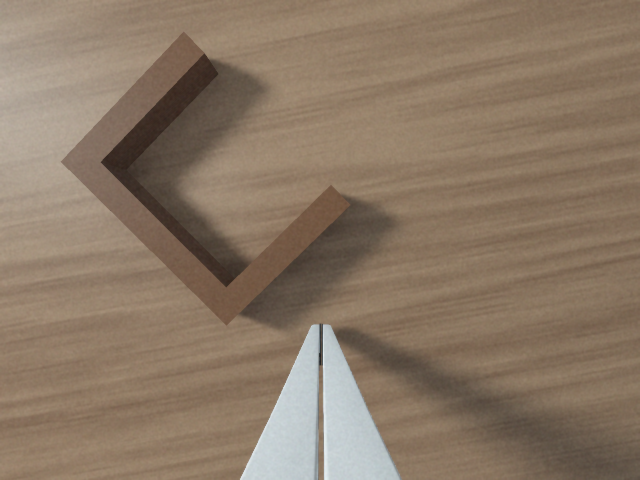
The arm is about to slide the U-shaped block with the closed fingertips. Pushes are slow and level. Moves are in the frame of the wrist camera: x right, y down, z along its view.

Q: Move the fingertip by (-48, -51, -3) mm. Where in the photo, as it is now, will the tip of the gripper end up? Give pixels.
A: (240, 245)

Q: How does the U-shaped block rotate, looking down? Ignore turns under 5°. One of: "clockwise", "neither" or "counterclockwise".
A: neither
